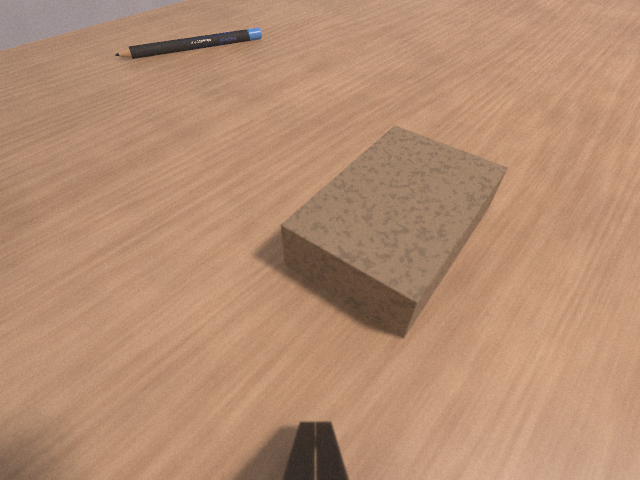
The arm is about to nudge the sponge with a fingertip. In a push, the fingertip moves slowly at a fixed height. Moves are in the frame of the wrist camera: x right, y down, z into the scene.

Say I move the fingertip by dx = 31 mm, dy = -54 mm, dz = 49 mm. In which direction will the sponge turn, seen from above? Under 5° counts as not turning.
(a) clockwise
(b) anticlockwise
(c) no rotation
c

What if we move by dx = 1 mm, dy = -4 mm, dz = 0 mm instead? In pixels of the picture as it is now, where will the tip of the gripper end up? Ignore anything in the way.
(318, 416)

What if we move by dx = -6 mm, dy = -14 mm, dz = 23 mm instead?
(300, 361)

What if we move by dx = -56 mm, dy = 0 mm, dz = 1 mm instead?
(139, 427)

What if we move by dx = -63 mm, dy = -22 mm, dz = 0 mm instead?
(118, 360)
